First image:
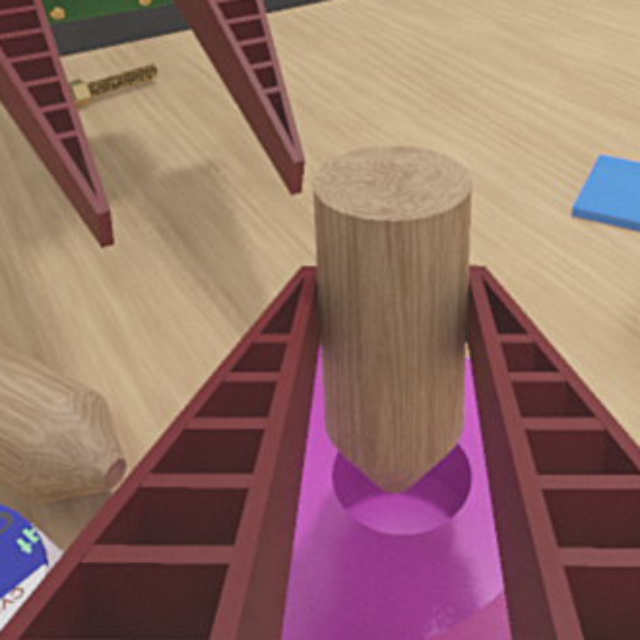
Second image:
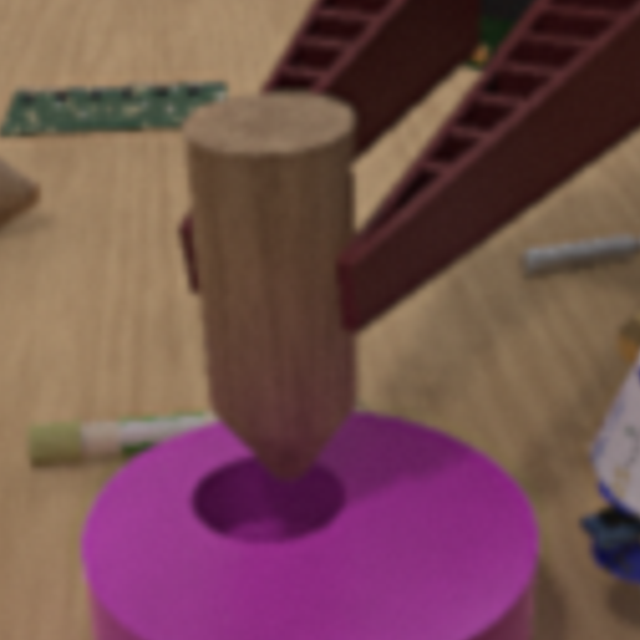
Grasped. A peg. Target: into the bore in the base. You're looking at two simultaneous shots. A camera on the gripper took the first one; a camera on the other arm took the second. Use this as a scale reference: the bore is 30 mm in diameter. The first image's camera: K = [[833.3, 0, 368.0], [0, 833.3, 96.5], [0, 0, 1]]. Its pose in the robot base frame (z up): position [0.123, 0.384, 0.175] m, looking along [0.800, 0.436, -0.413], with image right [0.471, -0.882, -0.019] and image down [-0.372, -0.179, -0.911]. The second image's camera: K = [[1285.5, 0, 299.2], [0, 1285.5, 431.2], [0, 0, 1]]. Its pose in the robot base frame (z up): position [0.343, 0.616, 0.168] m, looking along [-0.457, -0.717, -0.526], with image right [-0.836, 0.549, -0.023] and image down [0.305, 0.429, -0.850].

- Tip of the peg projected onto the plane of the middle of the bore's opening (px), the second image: (289, 485)
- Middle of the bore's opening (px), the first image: (401, 472)
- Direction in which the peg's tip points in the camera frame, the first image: [0.02, 0.93, 0.38]
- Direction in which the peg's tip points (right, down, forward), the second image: [0.04, 0.83, 0.55]
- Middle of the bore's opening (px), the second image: (268, 496)
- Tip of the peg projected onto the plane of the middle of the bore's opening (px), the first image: (394, 492)
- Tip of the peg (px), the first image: (394, 479)
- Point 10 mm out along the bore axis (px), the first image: (401, 437)
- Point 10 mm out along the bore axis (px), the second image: (266, 453)
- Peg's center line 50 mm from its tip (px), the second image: (274, 231)
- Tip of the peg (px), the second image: (288, 469)
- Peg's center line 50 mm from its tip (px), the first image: (392, 274)
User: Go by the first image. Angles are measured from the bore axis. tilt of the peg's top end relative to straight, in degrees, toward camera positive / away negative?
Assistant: -2°
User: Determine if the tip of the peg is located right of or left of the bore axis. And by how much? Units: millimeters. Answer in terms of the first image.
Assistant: Left, 2 mm
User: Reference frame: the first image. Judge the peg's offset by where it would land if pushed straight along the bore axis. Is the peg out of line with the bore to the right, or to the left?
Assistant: left
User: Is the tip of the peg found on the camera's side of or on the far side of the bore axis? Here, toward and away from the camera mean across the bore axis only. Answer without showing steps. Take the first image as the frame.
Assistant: Camera's side
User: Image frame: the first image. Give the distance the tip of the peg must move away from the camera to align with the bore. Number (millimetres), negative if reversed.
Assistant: 5
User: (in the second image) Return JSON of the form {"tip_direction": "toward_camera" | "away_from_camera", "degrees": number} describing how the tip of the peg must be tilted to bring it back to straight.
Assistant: {"tip_direction": "toward_camera", "degrees": 2}
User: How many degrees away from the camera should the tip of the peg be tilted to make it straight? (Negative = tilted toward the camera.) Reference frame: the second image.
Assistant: -2°
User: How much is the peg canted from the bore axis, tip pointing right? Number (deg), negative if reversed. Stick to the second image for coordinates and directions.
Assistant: 1
